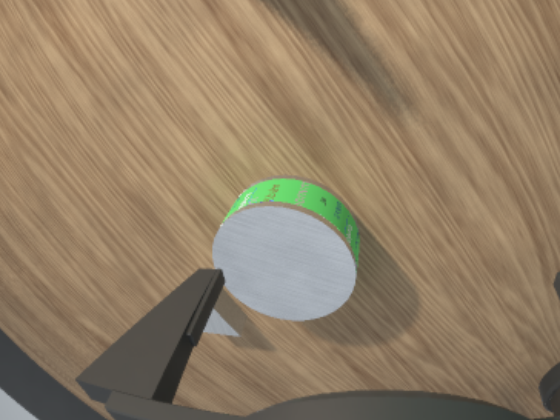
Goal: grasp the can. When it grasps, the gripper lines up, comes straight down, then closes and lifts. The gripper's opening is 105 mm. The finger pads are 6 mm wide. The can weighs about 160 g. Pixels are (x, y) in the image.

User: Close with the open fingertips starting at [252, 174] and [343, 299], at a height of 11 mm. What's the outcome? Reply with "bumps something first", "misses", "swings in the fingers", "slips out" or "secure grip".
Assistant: secure grip
